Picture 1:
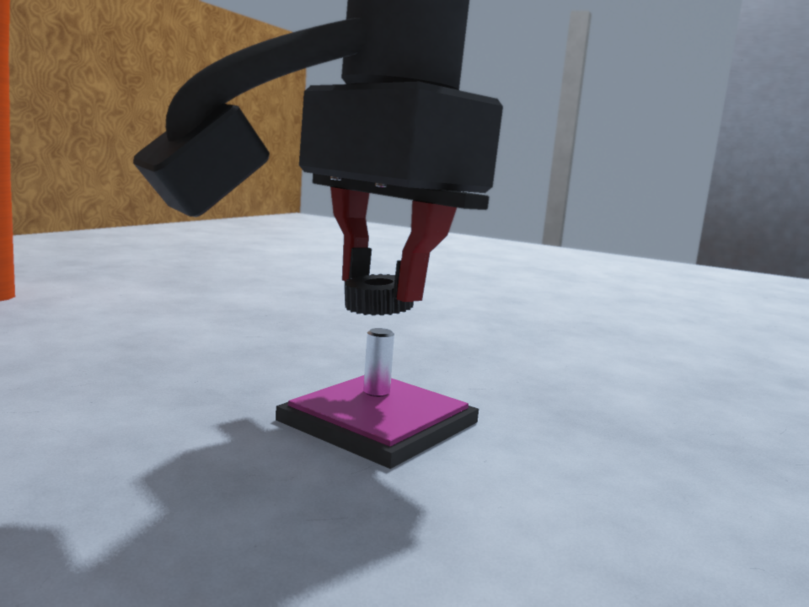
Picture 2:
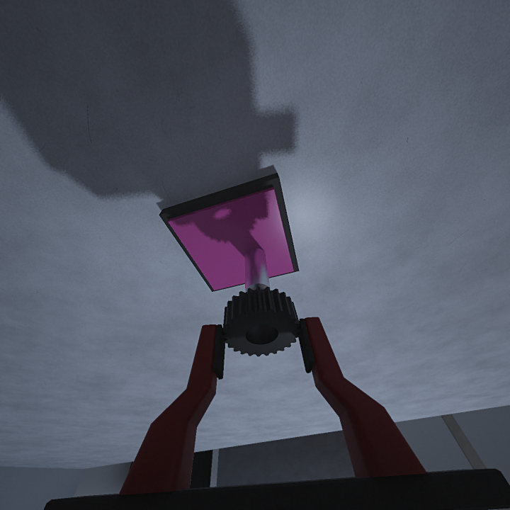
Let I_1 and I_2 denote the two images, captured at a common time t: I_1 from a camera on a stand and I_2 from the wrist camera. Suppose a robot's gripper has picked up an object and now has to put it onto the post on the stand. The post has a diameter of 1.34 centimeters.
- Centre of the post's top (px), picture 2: [258, 293]
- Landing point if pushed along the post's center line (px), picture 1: [377, 331]
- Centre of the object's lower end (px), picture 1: [379, 305]
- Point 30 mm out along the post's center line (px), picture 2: [262, 351]
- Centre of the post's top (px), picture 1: [381, 330]
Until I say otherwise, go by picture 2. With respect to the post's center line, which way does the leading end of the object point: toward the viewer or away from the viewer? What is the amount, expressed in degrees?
5.8 degrees away
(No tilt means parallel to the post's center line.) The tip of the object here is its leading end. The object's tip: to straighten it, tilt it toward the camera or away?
Toward, by 5.8°.
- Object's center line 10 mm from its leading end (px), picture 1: [378, 285]
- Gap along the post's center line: 12.7 mm
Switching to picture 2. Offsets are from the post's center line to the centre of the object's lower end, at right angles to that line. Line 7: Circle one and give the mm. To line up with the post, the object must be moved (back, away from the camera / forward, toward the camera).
Back, away from the camera, 2.0 mm
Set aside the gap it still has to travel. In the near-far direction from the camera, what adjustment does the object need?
Move it farther from the camera.
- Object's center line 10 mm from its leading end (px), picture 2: [261, 331]
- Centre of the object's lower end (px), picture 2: [259, 312]
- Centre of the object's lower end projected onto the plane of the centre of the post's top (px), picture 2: [258, 291]
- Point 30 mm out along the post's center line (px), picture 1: [385, 270]
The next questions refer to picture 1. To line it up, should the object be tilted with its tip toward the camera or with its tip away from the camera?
Tilt it 2.9° with its tip toward the camera.
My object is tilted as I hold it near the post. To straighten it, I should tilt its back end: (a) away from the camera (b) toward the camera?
a
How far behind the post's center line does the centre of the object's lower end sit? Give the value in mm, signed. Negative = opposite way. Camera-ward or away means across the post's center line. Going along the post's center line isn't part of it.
-1.2
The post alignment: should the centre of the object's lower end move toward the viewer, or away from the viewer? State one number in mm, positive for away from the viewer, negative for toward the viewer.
1.2
